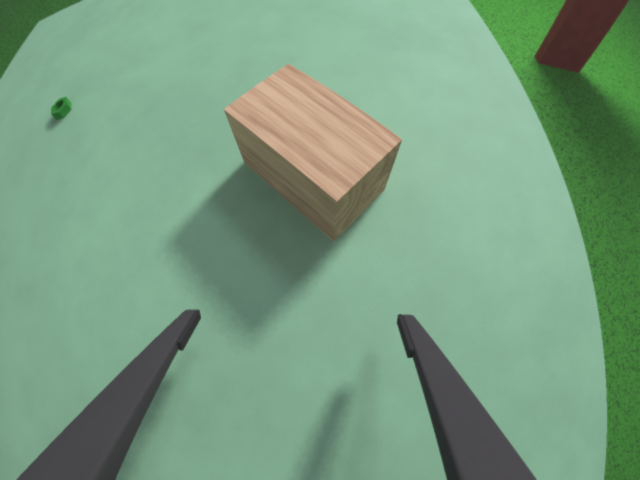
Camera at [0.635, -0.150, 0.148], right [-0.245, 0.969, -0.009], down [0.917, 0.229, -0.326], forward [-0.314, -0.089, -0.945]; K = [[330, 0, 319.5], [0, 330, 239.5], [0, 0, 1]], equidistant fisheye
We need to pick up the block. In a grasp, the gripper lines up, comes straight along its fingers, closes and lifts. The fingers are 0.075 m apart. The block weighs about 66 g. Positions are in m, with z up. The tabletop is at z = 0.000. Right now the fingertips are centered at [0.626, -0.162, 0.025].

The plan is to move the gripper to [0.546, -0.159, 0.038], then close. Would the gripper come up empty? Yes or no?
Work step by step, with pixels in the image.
Open fingertips: [264, 127] and [438, 132]
Their height above the table: 0.038 m
Way in: a finger hits the block at [259, 132].
Answer: Yes

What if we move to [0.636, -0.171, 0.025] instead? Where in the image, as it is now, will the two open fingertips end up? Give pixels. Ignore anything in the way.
[173, 330] and [368, 339]

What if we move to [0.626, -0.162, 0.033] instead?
[193, 310] and [401, 316]

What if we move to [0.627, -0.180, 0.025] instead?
[163, 304] and [351, 311]

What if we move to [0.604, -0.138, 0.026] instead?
[276, 276] and [465, 277]

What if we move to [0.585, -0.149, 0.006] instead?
[270, 241] and [431, 243]
